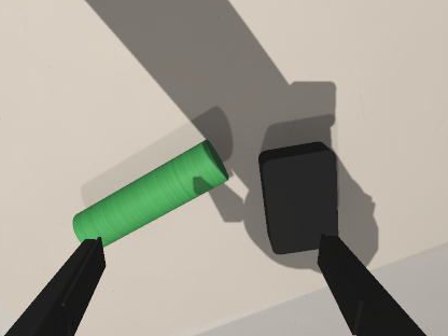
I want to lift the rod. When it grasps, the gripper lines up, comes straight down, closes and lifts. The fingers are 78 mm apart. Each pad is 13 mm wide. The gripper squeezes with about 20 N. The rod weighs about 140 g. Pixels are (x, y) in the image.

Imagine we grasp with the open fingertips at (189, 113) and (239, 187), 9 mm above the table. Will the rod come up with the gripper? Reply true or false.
true
